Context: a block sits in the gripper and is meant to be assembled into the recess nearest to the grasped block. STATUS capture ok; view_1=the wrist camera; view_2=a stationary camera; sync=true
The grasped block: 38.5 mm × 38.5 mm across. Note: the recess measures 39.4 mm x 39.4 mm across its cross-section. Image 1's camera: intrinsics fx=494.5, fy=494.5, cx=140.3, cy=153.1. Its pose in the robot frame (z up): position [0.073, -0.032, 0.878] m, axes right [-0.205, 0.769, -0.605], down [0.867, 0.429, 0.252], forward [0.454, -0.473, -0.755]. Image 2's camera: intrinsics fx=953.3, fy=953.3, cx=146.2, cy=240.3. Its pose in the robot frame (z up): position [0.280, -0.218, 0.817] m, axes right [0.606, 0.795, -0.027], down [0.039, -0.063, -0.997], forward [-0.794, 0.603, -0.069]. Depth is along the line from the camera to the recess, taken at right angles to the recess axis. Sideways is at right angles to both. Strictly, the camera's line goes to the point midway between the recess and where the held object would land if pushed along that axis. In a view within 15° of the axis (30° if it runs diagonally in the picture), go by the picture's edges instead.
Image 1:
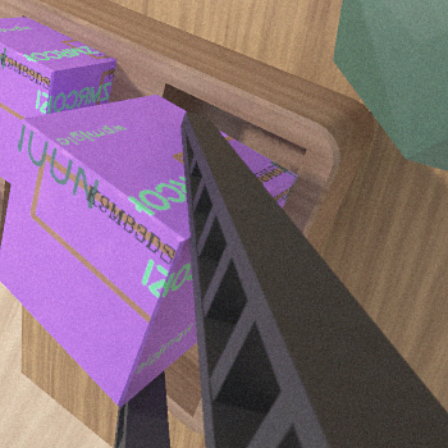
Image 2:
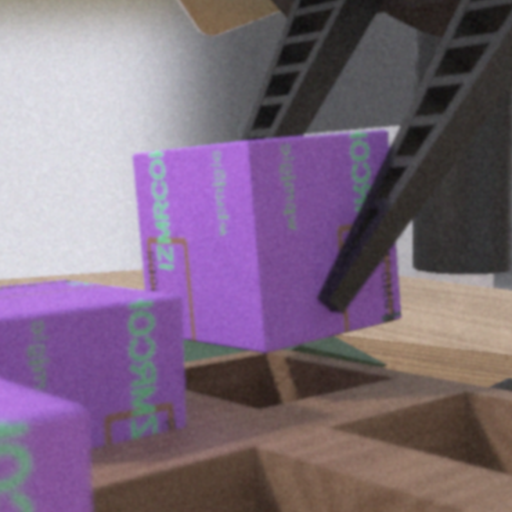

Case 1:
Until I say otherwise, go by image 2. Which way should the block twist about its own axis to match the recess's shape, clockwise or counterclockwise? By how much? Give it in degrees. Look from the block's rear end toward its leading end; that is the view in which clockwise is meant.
2° counterclockwise
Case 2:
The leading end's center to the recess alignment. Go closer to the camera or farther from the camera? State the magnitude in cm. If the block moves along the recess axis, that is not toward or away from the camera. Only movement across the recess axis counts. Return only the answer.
0.2 cm closer
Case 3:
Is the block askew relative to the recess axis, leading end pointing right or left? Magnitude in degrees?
4° right
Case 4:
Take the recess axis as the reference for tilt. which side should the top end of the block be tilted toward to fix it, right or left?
right
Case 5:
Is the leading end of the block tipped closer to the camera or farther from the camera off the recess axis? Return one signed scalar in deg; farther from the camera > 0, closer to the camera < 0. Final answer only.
1
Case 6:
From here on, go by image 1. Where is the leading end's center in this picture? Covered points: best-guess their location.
x=195, y=201
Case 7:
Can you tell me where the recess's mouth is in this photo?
x=208, y=182
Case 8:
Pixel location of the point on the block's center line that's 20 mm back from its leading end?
x=141, y=227
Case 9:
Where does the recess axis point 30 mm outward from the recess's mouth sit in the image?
x=136, y=224
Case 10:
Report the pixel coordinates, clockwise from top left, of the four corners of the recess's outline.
x=165, y=82, x=307, y=149, x=250, y=282, x=133, y=207
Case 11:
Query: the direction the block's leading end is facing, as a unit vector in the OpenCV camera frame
[0.64, -0.20, 0.74]
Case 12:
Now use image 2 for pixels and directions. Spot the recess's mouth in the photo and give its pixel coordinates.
x=263, y=377
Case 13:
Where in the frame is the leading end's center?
x=272, y=327
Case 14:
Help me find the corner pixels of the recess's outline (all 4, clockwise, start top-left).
x=135, y=377, x=265, y=353, x=396, y=378, x=259, y=409
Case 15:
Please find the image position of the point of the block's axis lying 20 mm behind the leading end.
x=264, y=235
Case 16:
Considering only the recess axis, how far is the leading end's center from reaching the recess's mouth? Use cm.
1.1 cm
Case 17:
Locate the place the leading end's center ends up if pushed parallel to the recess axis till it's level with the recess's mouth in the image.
x=273, y=375
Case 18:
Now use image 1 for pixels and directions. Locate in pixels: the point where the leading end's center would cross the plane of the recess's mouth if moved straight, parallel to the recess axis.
x=217, y=188
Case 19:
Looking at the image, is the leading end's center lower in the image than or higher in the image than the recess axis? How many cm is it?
0.2 cm lower
